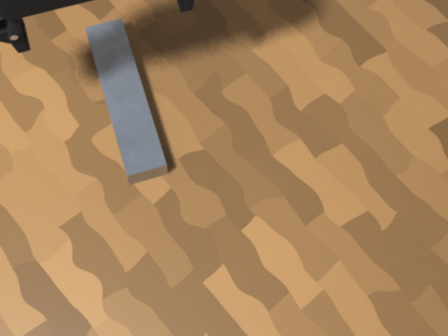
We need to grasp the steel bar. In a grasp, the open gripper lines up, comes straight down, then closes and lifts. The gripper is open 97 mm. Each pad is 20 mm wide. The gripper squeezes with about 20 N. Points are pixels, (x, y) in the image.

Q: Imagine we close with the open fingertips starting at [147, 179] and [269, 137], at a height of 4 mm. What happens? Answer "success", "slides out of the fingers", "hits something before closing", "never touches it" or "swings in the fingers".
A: hits something before closing
